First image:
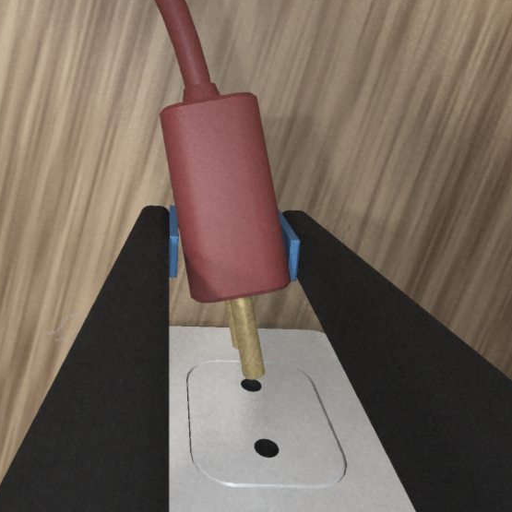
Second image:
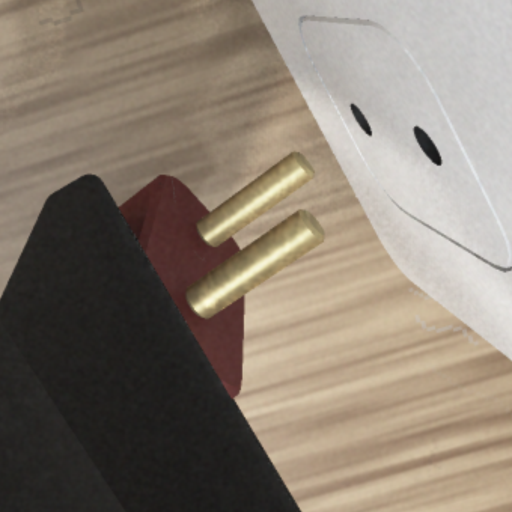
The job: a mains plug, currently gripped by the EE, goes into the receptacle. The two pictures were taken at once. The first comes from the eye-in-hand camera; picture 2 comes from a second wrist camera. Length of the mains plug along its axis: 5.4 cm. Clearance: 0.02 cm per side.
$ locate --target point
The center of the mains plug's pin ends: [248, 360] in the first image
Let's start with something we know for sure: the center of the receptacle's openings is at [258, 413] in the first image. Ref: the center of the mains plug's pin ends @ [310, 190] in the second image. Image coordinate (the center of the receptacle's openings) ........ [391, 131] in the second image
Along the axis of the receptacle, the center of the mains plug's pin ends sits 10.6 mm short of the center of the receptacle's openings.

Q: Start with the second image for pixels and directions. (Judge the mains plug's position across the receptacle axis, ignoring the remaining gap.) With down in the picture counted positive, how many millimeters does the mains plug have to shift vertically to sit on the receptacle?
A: -1.3 mm
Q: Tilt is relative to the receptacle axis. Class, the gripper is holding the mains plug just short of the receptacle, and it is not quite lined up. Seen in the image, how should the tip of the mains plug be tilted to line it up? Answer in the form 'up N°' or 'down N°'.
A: down 6°
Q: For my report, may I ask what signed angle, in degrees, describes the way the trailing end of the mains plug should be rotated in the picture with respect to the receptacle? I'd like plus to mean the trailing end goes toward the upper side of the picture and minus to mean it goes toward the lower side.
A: +6°
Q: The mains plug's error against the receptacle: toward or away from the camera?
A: Away
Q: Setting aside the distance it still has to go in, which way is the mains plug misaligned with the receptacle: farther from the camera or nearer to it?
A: Farther
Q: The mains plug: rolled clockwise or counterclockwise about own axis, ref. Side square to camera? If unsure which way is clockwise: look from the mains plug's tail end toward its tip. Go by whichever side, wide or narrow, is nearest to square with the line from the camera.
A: clockwise
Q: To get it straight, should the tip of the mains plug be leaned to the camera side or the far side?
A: Lean it 19° to the far side.
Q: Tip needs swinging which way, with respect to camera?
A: Away from the camera.
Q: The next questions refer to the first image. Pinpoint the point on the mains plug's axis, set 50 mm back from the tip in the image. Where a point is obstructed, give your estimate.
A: [207, 132]
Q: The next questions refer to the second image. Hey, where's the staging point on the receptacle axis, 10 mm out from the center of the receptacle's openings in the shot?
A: [313, 175]
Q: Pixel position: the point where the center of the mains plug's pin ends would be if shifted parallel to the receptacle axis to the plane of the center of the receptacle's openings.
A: [389, 145]
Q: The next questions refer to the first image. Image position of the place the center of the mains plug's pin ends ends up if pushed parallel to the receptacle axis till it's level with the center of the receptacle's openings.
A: [244, 403]
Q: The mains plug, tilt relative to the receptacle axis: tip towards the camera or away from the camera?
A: towards
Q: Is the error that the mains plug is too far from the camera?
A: Yes
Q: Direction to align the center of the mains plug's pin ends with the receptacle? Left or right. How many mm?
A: right, 3.1 mm
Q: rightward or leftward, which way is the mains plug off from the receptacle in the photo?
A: leftward
